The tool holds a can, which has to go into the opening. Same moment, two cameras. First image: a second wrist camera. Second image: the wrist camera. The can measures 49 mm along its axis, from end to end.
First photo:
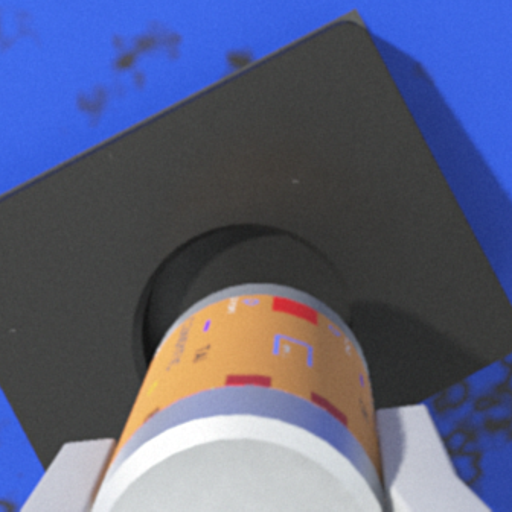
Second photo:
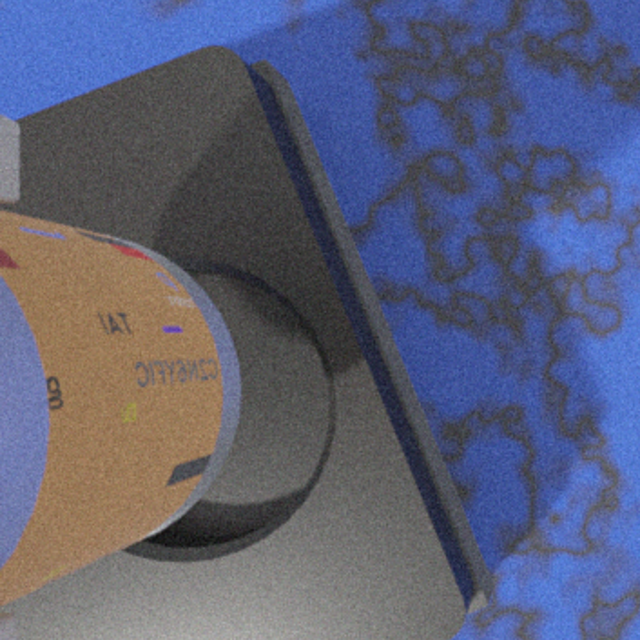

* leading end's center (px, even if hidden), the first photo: (260, 389)
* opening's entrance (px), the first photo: (246, 337)
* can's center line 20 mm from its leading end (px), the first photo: (252, 451)
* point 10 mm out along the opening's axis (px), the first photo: (242, 359)
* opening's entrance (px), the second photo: (183, 410)
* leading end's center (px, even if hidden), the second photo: (89, 391)
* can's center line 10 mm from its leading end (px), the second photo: (37, 397)
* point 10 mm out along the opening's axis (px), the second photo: (150, 415)
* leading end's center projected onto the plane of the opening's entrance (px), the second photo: (179, 382)
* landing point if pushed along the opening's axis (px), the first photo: (266, 332)
